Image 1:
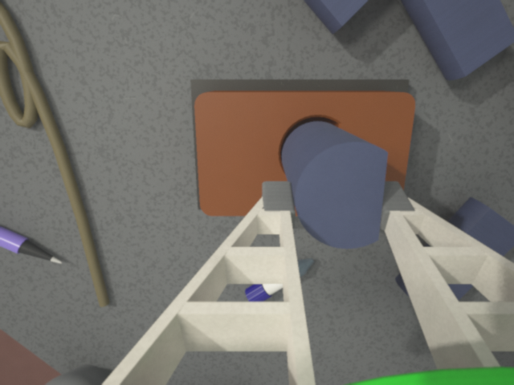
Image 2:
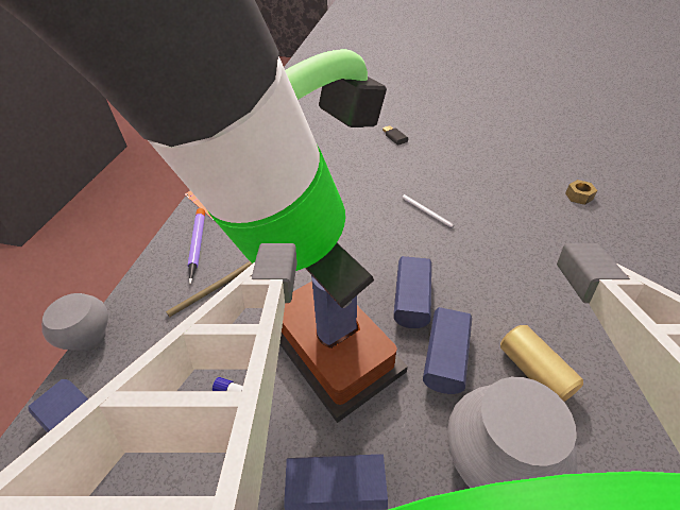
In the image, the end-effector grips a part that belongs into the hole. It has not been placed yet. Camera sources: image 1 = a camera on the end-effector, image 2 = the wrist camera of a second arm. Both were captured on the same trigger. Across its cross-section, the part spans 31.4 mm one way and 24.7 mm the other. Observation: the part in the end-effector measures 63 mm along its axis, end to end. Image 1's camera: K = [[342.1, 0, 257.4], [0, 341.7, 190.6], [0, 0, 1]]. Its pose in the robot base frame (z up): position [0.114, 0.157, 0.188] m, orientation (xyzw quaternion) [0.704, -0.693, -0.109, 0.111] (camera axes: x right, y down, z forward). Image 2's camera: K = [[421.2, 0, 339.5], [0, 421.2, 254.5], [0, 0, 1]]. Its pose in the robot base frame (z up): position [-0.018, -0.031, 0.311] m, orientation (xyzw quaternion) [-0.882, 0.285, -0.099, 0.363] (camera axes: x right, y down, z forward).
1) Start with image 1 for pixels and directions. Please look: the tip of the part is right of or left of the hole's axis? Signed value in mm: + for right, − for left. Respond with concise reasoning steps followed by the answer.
Tip at [316, 156], hole at [316, 153]
Gap along the axis ≈ 1.9 mm
Pushed straight in, it lands at [315, 155]
Its miss has a component of 0.6 px left
Scale that way ≈ 2.17 px/mm
Offset = 0.6 / 2.17 = 0.3 mm
=> -0.3

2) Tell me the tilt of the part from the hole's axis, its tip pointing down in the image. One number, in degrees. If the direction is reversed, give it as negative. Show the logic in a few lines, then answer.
Tip at [316, 156]
50 mm back along its center line: [340, 185]
If it were straight, that would be at [341, 189]
The difference has a component of 3.9 px up in the image
At about 3.02 px/mm, that's 3.9 / 3.02 = 1.3 mm
Its rear end leans asin(1.3 / 50) = 1° that way, so its tip points down in the image
=> 1

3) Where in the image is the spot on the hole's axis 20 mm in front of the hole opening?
[324, 163]

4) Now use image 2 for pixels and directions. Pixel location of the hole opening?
[337, 329]

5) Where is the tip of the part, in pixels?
[336, 328]

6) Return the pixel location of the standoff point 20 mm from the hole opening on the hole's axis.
[337, 314]

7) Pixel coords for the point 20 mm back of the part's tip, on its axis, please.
[335, 313]

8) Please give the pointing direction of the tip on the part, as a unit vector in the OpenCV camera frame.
[0.02, 0.71, 0.70]

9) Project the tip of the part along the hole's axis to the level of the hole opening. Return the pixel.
[336, 330]
